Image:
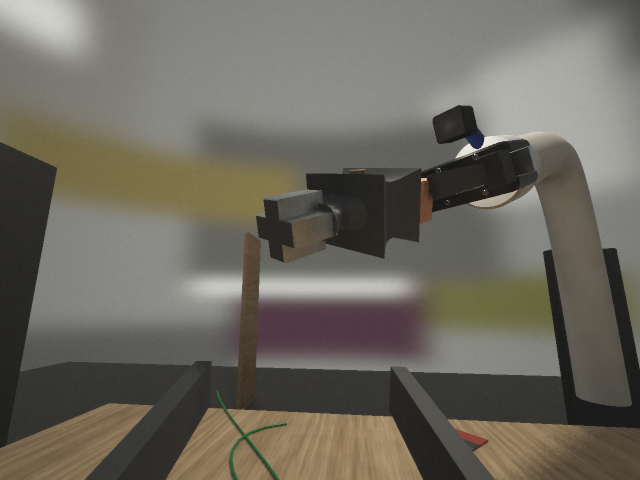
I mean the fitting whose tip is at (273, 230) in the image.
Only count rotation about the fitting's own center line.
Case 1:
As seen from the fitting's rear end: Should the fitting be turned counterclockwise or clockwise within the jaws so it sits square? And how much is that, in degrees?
clockwise, 20°
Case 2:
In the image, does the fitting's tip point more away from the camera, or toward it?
toward
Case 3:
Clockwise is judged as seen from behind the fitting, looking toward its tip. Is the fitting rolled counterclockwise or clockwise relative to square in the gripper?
counterclockwise
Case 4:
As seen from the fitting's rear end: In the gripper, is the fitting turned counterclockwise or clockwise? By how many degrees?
counterclockwise, 20°
